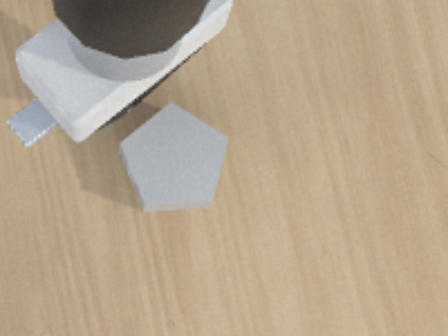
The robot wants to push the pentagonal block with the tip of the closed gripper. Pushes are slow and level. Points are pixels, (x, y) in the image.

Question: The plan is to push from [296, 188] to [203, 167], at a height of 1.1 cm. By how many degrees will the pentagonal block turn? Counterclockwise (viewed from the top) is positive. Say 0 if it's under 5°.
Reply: 0
